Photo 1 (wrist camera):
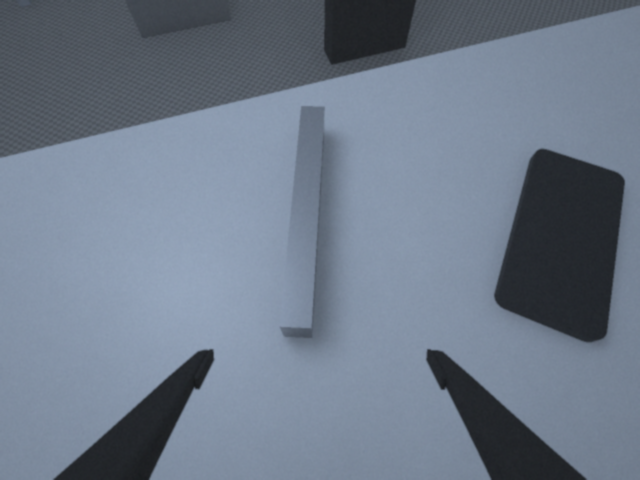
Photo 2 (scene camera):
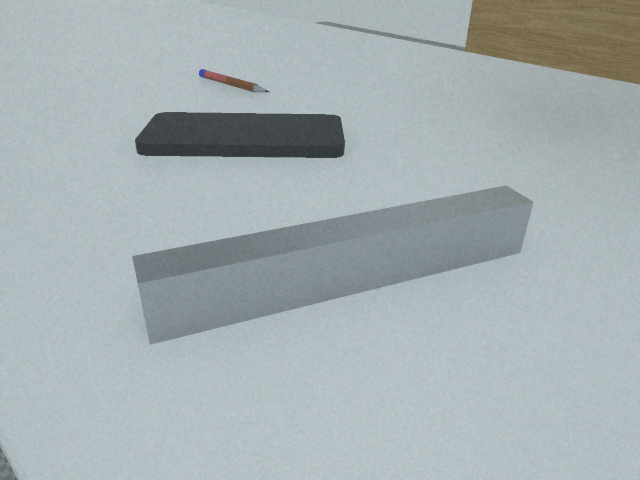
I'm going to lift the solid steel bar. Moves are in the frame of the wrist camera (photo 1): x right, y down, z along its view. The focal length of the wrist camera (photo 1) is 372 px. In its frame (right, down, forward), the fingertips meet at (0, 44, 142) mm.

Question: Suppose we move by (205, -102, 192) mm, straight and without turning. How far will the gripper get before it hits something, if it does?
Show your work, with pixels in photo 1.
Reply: Path of the gripper's tip: (320, 354) to (548, 174)
Height above the table: 132 mm to 5 mm
After 284 mm, a finger hits the phone at (590, 181).
Answer: About 284 mm

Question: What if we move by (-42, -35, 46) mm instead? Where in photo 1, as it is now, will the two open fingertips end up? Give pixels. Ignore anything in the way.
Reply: (156, 256) and (316, 256)

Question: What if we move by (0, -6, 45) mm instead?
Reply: (239, 315) and (400, 315)

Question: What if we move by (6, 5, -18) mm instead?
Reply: (217, 385) and (460, 385)

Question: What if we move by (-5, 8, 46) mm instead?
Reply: (229, 341) and (389, 341)

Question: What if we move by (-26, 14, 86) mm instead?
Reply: (212, 334) and (344, 334)

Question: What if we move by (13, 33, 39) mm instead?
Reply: (263, 397) and (430, 398)

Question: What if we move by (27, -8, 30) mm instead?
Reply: (292, 317) and (466, 317)
